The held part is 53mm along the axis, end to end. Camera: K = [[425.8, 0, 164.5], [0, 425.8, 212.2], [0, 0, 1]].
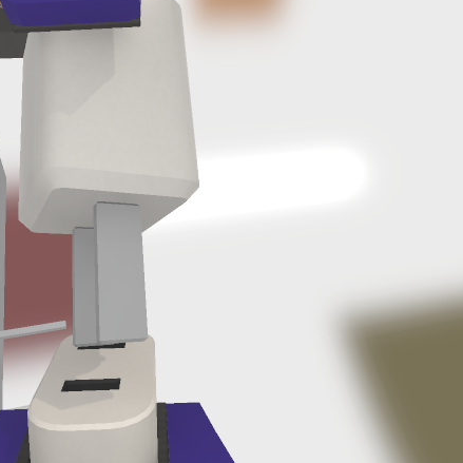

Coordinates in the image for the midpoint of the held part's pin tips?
(107, 344)
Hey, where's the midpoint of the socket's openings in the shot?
(97, 362)
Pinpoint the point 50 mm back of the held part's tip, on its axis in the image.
(98, 41)
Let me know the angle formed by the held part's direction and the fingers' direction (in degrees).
0 deg
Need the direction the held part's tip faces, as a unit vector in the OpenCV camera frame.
[0.07, 0.95, -0.30]
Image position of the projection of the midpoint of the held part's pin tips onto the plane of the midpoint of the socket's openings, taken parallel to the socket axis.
(108, 380)
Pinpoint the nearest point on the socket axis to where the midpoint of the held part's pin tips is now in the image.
(95, 329)
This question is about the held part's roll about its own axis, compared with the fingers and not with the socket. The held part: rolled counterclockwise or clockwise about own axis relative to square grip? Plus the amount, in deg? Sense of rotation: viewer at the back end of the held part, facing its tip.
counterclockwise, 24 deg
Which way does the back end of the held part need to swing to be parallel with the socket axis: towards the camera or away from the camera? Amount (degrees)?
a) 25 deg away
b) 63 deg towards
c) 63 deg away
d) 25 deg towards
d
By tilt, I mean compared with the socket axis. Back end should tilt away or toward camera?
toward
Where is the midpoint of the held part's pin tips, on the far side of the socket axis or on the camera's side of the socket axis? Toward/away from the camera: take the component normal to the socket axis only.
camera's side
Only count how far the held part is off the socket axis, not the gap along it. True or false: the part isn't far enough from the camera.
True
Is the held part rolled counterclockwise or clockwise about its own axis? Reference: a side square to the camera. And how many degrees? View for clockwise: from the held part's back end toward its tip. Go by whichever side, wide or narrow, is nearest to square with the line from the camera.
counterclockwise, 17 deg
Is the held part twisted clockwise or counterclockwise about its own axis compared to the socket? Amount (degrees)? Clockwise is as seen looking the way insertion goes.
counterclockwise, 24 deg
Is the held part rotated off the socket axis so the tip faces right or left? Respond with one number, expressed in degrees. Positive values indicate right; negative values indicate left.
-1
